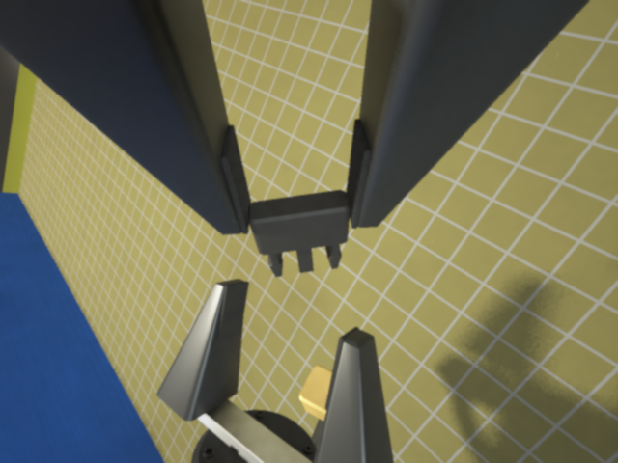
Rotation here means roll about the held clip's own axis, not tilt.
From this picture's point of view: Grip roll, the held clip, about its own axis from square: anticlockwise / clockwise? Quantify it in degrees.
4.1° anticlockwise

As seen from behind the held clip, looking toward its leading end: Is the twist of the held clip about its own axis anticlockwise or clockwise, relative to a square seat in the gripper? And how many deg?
4.1° anticlockwise
